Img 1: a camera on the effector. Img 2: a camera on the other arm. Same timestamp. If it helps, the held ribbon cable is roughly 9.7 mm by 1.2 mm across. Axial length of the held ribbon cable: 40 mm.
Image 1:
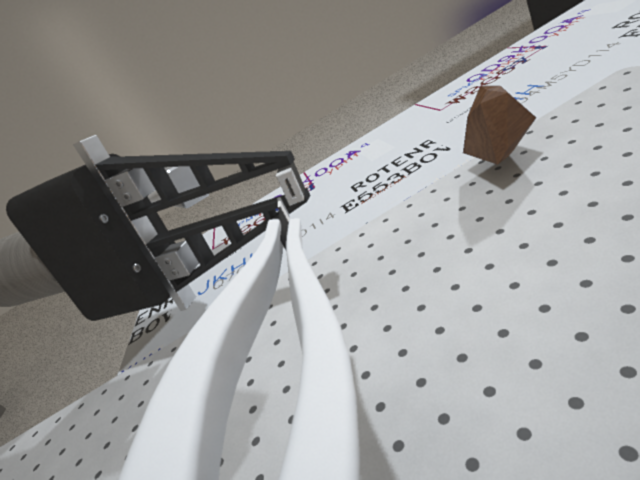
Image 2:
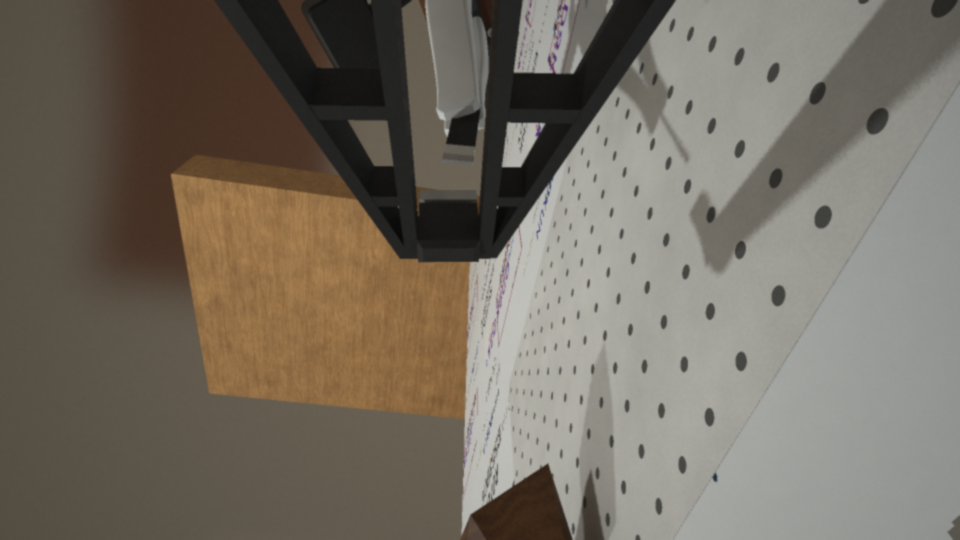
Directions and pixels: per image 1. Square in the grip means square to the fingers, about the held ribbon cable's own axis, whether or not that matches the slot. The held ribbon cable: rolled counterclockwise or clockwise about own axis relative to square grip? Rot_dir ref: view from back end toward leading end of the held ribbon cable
counterclockwise
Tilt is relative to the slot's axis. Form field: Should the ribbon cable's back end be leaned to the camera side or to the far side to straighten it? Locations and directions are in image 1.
The back end should be leaned 3.4° to the camera side.
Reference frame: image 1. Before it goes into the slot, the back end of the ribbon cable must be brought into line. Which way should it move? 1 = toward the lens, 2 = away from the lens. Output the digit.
1
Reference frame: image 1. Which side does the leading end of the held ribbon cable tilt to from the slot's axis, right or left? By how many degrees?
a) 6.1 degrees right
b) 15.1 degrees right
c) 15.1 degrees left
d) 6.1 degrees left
d
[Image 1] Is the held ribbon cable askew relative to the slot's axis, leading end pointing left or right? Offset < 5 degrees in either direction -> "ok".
left
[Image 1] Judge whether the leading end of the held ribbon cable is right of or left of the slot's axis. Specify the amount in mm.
2 mm left
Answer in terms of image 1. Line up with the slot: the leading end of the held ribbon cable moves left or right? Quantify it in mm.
2 mm right
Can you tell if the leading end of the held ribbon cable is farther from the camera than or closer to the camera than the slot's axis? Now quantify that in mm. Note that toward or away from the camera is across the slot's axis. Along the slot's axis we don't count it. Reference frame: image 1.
5 mm farther
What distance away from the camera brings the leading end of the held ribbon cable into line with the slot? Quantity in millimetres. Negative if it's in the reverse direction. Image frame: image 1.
-5
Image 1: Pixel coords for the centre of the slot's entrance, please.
(290, 188)
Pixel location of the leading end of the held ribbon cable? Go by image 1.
(283, 206)
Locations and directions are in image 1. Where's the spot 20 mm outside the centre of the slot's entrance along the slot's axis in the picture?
(287, 201)
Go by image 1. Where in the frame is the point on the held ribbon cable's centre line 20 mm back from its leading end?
(284, 226)
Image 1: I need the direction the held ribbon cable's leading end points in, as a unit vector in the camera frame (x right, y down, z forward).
[-0.11, -0.48, 0.87]
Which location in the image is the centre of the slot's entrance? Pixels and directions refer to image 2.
(448, 200)
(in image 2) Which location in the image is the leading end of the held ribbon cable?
(457, 162)
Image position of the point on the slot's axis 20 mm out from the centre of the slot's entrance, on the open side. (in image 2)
(448, 162)
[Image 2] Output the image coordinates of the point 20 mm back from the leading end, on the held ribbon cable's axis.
(462, 133)
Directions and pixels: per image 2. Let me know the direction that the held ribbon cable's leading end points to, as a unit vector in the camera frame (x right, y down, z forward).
[-0.05, 0.64, -0.77]
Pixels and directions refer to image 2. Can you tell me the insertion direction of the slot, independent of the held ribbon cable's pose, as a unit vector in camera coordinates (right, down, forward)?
[0.06, 0.69, -0.72]
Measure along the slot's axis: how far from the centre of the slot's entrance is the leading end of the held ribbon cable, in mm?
14 mm
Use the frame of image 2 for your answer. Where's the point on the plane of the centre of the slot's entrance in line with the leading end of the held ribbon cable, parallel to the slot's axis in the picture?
(458, 189)
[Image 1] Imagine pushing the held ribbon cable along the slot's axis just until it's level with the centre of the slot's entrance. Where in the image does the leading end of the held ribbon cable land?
(285, 196)
